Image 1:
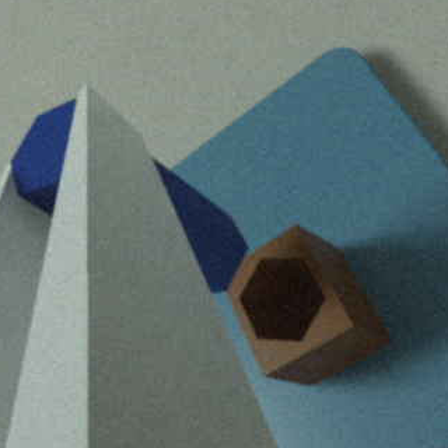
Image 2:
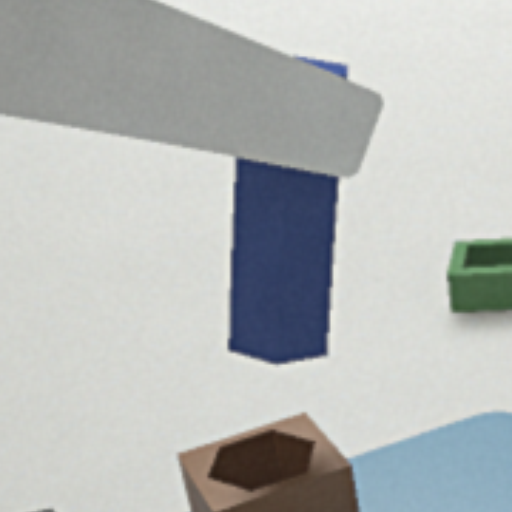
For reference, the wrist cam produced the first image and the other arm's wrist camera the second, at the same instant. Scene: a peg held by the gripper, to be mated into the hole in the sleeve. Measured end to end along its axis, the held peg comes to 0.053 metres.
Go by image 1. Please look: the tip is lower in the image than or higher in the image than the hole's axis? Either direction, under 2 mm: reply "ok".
Higher
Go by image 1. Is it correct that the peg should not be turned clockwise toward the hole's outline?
No
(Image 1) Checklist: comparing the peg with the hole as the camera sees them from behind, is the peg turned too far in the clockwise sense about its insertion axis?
No
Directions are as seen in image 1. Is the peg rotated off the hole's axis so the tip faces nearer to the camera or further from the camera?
Nearer
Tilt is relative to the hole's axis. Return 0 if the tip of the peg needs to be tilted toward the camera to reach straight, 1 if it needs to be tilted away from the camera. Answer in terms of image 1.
1
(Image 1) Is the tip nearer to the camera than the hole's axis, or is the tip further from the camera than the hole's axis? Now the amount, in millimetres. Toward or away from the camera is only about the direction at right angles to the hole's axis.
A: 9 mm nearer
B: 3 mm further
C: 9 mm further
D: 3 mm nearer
C
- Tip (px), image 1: (209, 256)
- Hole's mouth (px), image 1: (280, 298)
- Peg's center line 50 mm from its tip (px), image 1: (57, 154)
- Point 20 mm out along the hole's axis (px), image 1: (238, 282)
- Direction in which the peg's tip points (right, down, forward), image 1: [0.68, 0.49, 0.54]
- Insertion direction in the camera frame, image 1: [0.66, 0.34, 0.67]
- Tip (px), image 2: (279, 342)
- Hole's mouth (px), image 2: (261, 459)
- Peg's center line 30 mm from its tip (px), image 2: (286, 190)
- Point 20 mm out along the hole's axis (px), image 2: (243, 368)
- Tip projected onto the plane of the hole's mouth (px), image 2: (296, 438)
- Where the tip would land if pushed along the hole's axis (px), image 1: (254, 274)
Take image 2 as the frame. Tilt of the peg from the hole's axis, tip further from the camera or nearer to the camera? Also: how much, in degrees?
Nearer, 2°
